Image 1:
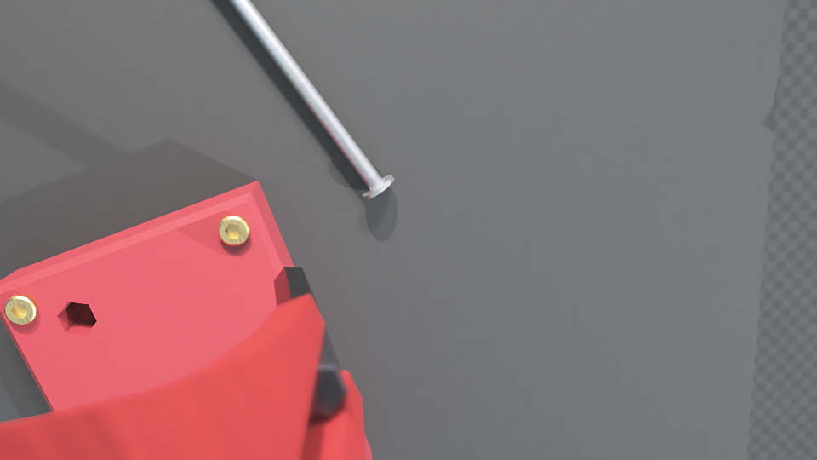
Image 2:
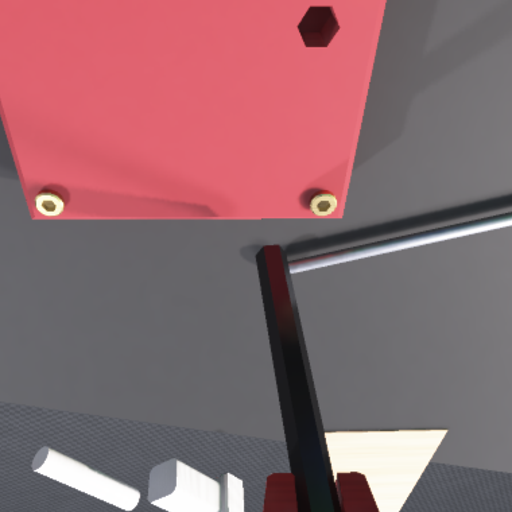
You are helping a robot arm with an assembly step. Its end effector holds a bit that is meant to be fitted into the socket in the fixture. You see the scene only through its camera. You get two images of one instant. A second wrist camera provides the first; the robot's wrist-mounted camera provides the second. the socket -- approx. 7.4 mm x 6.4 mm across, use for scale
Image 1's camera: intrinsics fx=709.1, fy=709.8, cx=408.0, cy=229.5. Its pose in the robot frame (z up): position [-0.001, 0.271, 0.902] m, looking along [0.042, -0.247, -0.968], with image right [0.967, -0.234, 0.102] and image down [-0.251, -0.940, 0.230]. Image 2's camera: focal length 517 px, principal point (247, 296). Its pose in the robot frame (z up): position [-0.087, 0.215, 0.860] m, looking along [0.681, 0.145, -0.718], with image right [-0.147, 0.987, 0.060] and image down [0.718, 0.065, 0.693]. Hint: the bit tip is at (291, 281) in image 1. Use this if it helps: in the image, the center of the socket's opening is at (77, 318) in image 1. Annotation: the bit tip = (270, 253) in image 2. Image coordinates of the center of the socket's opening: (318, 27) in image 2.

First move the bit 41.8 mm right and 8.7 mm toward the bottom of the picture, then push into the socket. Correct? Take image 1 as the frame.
No. That move goes the wrong way. Swing the bit's back end 6° left and 6° toward the bottom of the picture, pivoting on its tip. Twist it 3° clockwise, as seen from its back end. Move the bit 41.8 mm left and 8.7 mm toward the bottom of the picture. Then slide it straight in.
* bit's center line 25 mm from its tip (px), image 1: (299, 314)
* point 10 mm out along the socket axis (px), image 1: (57, 338)
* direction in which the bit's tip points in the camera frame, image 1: [-0.21, -0.13, 0.97]
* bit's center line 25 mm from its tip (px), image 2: (289, 352)
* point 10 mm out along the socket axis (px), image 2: (328, 47)
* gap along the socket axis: 8.2 mm
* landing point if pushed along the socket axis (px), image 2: (267, 229)
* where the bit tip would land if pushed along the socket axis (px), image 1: (294, 269)
